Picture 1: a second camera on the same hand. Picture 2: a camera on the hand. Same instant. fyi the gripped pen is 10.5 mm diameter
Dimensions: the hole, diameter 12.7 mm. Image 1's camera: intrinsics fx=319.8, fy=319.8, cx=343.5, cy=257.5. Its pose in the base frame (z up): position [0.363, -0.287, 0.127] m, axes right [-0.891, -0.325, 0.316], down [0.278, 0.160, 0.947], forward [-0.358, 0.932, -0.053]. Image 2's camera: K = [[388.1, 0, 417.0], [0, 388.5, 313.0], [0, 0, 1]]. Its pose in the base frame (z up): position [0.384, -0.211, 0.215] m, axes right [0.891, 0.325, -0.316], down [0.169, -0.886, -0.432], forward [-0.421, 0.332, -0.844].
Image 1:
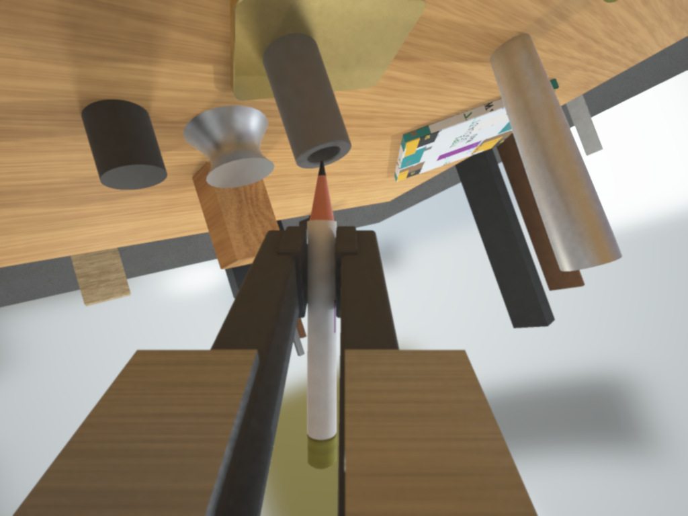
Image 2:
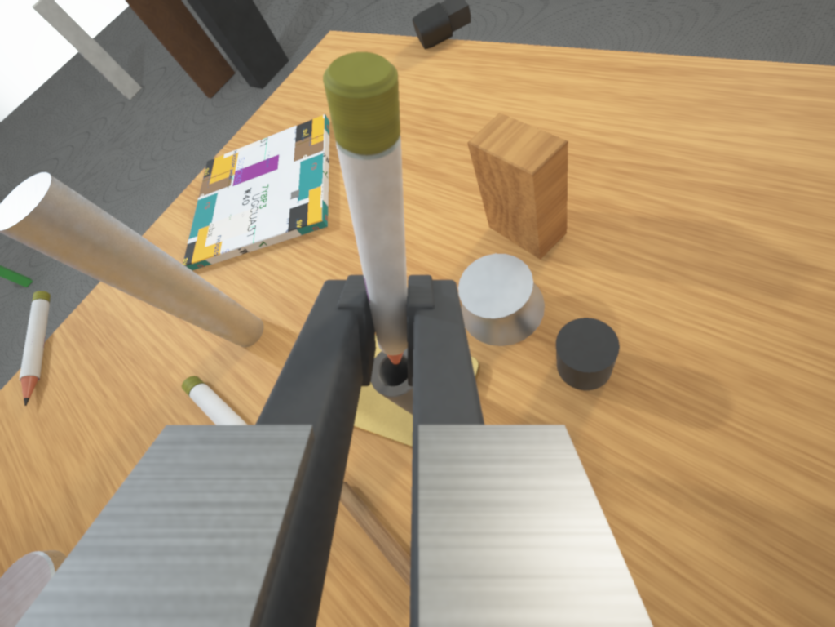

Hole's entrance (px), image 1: (324, 155)
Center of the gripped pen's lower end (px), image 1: (322, 161)
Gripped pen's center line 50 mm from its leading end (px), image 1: (321, 300)
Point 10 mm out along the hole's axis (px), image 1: (333, 182)
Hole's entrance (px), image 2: (394, 369)
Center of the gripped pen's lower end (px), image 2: (396, 365)
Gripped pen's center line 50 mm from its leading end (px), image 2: (387, 294)
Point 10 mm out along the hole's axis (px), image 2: (384, 361)
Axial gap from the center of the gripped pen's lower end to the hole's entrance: 1.2 mm
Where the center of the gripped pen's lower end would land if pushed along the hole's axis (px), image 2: (397, 366)
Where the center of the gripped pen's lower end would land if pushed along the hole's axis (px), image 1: (321, 158)

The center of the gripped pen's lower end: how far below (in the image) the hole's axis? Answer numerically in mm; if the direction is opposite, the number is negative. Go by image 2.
-1.1

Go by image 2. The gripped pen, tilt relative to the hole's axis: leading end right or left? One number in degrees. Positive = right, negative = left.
-18.4

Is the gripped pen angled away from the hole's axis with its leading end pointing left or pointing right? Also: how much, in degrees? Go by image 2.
Left, 18.4 degrees

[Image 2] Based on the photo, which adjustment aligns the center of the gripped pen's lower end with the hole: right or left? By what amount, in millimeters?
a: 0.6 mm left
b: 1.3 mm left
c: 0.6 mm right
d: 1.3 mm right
b

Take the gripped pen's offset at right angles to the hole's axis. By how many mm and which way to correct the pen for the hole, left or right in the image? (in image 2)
1.3 mm left

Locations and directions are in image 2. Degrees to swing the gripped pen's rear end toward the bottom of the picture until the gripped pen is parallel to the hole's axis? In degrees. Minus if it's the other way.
+2.5

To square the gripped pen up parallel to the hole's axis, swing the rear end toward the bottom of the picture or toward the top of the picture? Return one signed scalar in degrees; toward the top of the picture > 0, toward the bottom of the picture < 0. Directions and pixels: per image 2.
-2.5
